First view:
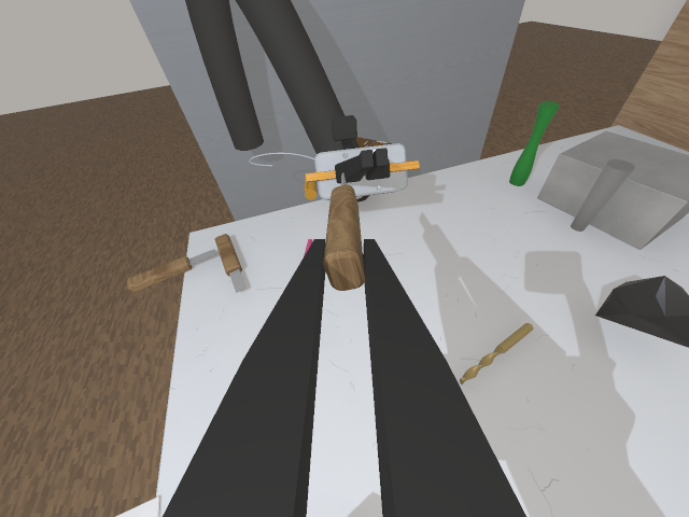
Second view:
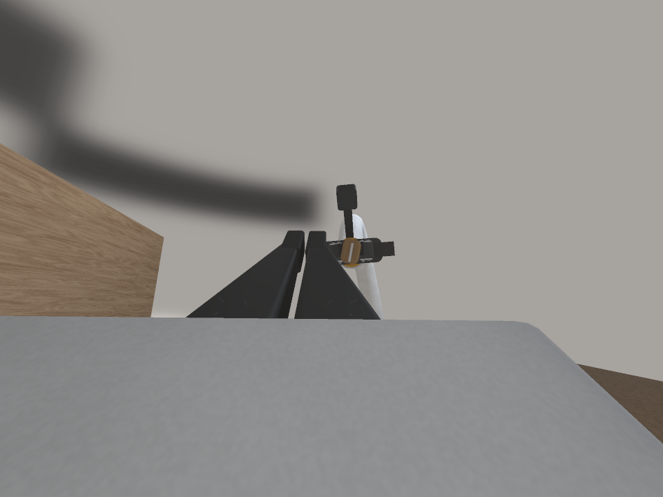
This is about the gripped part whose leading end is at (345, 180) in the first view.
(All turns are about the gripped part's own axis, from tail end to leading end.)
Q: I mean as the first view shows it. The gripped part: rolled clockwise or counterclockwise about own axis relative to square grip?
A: counterclockwise
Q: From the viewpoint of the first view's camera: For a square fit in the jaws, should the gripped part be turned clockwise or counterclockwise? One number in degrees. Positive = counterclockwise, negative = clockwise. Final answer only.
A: -15
